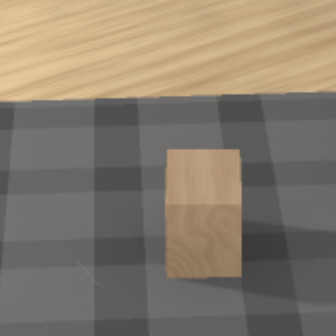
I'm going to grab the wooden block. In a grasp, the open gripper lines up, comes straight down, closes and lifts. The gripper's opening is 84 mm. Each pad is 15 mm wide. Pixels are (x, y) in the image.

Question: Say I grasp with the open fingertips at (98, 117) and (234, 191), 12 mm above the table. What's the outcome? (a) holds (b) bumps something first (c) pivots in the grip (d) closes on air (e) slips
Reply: b
